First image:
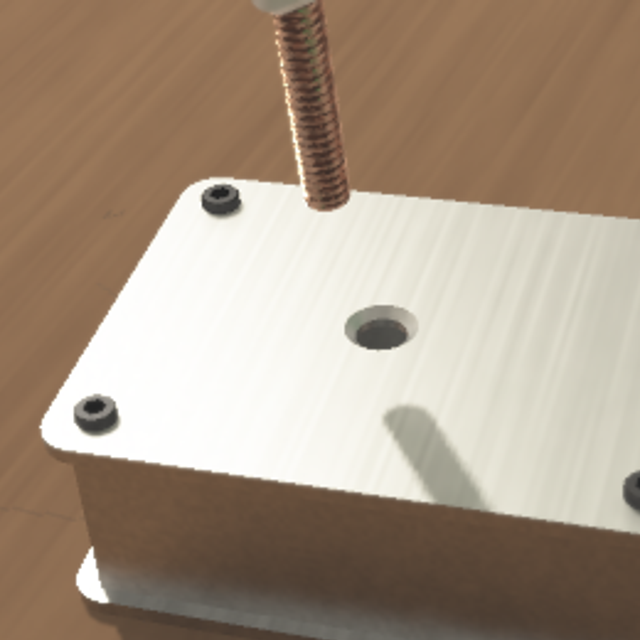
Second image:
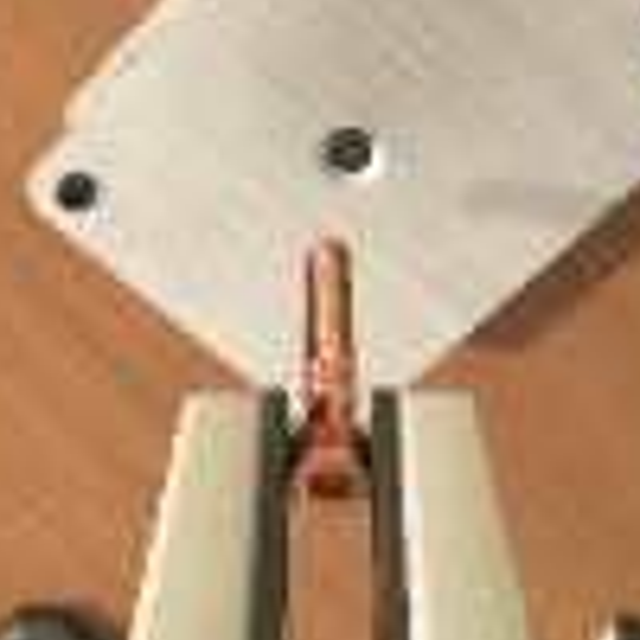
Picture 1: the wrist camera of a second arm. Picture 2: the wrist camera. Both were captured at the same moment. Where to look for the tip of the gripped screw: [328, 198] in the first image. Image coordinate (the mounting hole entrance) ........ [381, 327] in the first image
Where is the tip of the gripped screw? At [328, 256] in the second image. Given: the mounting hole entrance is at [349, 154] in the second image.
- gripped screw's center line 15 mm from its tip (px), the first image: [308, 71]
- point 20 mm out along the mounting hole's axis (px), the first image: [373, 167]
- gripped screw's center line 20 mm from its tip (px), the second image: [329, 369]
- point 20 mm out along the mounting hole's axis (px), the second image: [343, 230]
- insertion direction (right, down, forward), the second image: [0.05, -0.53, 0.85]
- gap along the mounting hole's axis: 17.0 mm
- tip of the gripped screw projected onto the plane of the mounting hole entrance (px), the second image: [335, 190]
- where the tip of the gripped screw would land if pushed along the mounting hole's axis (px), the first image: [337, 332]
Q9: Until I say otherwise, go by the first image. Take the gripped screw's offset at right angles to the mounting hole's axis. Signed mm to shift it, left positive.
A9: -4.8 mm
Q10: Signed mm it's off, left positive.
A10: 4.8 mm
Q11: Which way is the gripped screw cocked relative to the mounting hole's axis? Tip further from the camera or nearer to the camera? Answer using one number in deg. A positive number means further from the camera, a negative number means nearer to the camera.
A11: 5
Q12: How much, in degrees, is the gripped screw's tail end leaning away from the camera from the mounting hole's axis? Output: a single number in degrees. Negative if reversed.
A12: -5
